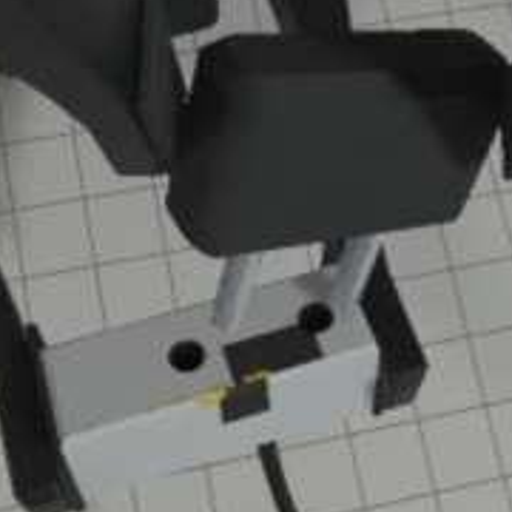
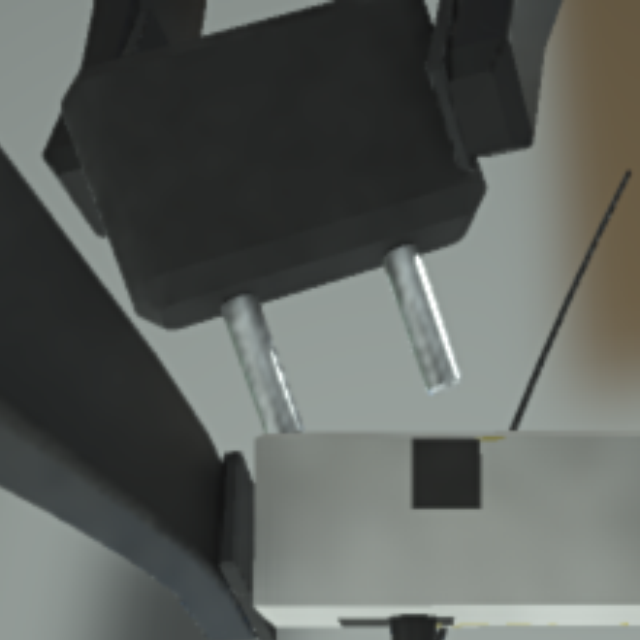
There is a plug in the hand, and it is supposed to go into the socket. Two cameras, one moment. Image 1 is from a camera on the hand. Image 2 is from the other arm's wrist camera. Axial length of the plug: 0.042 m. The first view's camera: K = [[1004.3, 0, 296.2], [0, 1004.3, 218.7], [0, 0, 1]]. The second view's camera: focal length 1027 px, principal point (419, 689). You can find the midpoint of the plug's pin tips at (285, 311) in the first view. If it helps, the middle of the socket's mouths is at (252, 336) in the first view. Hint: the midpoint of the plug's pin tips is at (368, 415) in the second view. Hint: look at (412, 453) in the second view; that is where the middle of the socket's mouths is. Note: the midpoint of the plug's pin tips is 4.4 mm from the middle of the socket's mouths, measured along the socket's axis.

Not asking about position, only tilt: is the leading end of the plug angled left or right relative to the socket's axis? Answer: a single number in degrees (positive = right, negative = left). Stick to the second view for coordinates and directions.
19

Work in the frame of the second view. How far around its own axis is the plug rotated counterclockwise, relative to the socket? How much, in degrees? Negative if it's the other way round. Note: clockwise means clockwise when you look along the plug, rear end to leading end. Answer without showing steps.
8

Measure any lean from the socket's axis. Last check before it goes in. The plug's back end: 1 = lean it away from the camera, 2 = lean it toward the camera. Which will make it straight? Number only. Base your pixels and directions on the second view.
1

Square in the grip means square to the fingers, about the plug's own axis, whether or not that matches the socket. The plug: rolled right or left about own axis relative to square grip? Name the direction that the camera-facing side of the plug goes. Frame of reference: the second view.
Right
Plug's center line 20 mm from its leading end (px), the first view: (324, 197)
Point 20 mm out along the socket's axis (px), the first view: (245, 254)
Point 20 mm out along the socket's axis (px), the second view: (411, 280)
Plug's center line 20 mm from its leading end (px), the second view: (307, 242)
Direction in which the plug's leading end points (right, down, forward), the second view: [0.33, 0.94, 0.09]
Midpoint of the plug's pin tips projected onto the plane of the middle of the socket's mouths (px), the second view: (368, 454)
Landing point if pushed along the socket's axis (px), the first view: (285, 327)

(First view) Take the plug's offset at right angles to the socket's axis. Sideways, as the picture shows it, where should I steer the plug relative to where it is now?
Further left

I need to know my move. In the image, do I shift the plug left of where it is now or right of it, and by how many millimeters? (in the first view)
Left of it, 4.8 mm
